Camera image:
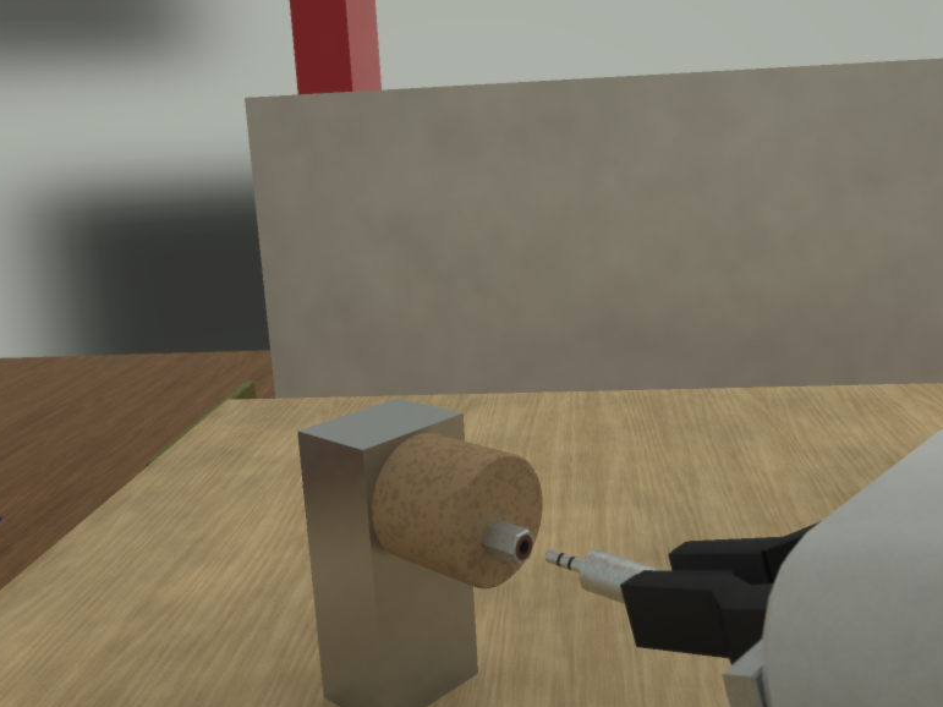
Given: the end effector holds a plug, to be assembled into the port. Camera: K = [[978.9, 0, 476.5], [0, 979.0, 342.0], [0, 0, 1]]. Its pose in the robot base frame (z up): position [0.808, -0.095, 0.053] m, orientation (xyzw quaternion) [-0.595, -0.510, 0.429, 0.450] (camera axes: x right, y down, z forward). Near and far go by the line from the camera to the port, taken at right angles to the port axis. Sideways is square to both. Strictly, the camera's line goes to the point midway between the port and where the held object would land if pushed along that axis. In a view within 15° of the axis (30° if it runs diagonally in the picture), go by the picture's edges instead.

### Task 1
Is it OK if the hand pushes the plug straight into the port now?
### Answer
Yes. It's lined up and straight, so slide it straight in.
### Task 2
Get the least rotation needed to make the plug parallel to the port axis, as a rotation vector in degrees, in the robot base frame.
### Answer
[0, 0, 0]
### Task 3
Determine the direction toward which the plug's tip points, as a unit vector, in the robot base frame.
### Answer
[-0.76, -0.65, 0.00]
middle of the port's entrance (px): (524, 547)
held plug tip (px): (548, 555)
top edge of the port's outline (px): (526, 540)
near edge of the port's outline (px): (519, 546)
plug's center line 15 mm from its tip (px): (595, 571)
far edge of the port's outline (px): (528, 549)
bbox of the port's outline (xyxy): [519, 540, 528, 554]
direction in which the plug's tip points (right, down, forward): [-0.73, -0.12, 0.67]
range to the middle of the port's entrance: 26.7 cm
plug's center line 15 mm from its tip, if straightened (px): (595, 571)
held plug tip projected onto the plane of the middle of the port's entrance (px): (523, 547)
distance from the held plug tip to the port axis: 0.2 mm
